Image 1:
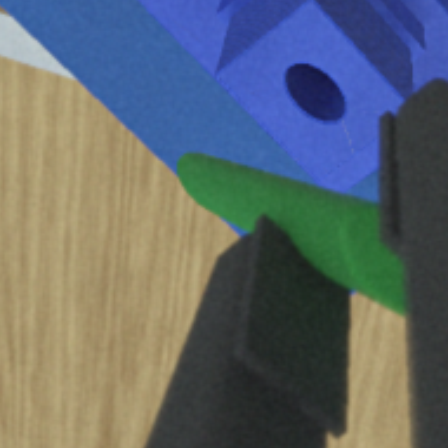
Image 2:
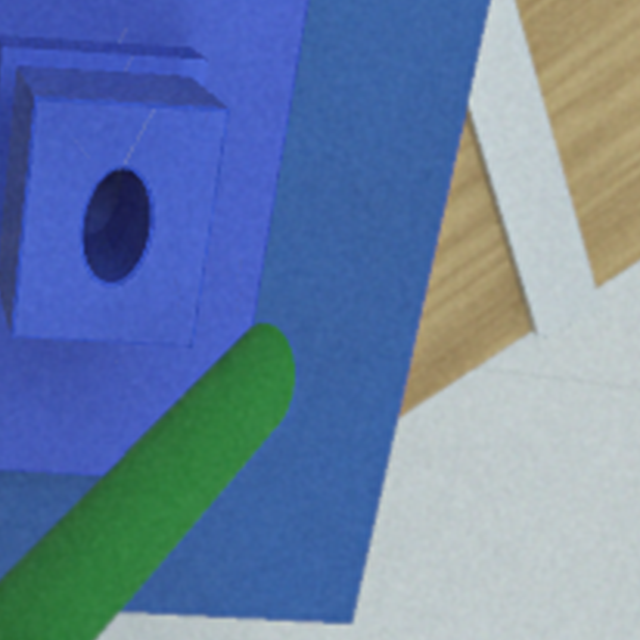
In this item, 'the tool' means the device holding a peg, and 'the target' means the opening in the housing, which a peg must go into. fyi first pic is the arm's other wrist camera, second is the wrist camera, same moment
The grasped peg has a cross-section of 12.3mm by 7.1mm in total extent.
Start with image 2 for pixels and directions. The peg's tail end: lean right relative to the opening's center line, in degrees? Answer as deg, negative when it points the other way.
-30

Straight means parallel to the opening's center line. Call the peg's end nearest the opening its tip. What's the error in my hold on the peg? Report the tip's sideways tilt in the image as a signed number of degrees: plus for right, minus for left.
30°

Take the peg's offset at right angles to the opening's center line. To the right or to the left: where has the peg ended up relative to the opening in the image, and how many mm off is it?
To the right, 11.9 mm

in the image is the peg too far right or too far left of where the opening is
too far right

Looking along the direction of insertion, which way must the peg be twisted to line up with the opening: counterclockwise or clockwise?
clockwise

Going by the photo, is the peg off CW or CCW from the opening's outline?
It's off 3° CCW.

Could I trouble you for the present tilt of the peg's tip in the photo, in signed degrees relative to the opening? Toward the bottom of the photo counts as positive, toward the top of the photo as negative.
-6°

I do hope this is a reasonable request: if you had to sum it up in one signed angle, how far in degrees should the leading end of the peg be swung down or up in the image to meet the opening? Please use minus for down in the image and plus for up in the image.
-6°

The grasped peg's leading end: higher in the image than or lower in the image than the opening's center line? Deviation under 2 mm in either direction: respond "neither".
Lower
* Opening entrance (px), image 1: (315, 94)
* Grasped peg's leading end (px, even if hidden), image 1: (209, 183)
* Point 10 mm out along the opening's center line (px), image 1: (312, 120)
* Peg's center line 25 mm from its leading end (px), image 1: (240, 196)
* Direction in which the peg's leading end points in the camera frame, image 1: [-0.29, -0.05, 0.95]
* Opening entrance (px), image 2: (117, 227)
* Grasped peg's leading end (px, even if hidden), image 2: (262, 378)
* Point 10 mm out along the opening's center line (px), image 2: (128, 247)
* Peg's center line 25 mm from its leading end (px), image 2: (173, 475)
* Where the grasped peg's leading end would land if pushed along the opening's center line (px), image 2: (212, 305)
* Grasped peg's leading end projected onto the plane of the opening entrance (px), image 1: (229, 101)

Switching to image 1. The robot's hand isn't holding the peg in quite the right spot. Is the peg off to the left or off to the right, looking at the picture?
It's off to the left.

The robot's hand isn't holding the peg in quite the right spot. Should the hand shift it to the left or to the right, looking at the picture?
It should shift it to the right.
